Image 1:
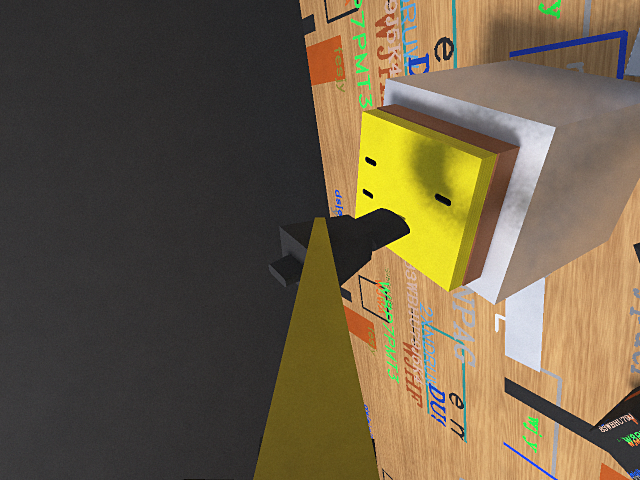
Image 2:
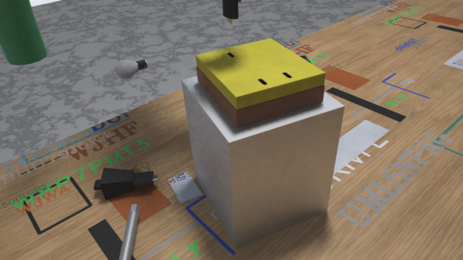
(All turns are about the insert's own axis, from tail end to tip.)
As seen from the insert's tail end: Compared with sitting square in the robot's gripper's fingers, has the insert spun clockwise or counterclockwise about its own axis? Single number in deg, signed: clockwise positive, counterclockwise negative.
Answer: 0
